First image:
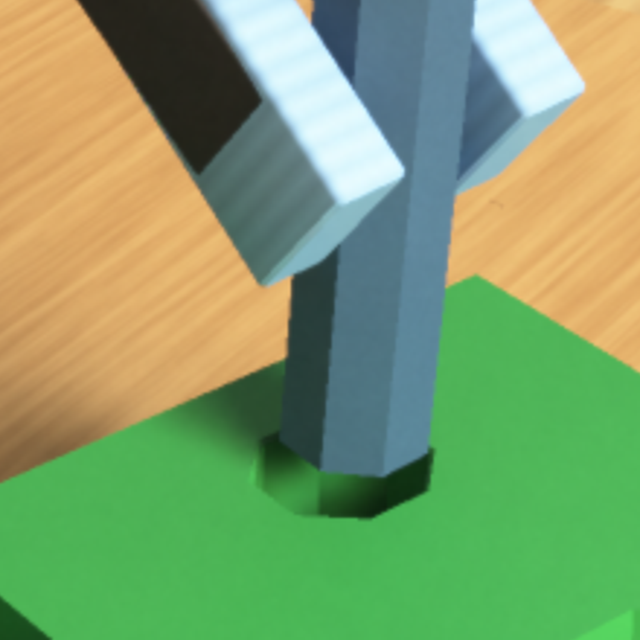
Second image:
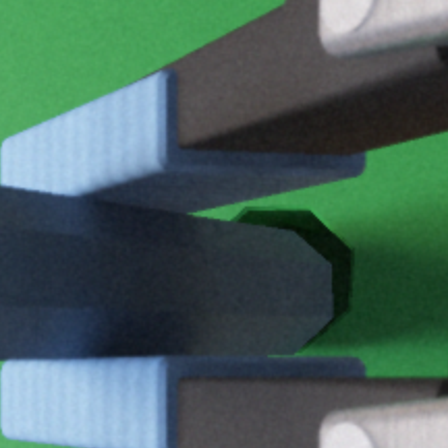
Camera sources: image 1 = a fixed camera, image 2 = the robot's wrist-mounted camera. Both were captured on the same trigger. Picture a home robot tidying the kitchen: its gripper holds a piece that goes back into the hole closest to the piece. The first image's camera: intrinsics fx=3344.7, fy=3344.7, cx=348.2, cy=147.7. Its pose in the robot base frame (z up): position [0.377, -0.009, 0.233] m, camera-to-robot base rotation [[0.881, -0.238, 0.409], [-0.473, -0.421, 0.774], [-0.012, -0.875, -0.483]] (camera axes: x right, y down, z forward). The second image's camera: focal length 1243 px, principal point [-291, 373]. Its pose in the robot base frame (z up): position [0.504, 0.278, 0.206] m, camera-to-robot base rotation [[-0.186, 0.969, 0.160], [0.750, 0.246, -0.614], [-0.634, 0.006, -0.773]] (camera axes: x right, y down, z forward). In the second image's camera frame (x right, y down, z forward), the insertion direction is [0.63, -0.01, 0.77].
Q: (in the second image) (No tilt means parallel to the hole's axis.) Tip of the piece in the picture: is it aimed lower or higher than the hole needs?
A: higher
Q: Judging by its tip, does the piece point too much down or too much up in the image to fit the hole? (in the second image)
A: up
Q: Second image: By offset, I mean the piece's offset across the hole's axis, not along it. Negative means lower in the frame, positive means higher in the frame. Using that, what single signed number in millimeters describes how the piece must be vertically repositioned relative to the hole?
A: +1.9 mm
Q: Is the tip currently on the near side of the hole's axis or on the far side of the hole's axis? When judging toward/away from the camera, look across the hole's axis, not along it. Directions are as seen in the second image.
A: Near side
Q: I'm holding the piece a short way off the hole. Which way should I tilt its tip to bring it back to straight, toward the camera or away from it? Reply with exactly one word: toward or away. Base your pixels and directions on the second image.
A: away
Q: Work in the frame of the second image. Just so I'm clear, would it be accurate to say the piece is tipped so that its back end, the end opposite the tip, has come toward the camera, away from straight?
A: No
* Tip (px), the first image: [354, 427]
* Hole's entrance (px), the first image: [342, 465]
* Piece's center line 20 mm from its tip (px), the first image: [370, 262]
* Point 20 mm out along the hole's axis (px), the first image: [339, 292]
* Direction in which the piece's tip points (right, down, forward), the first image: [-0.07, 0.84, 0.55]
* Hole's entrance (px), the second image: [272, 278]
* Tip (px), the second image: [267, 294]
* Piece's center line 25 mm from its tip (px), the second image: [171, 287]
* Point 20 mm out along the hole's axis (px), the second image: [220, 269]
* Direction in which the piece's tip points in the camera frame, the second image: [0.72, -0.02, 0.70]
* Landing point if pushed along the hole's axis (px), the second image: [275, 295]
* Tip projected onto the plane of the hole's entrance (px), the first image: [355, 456]
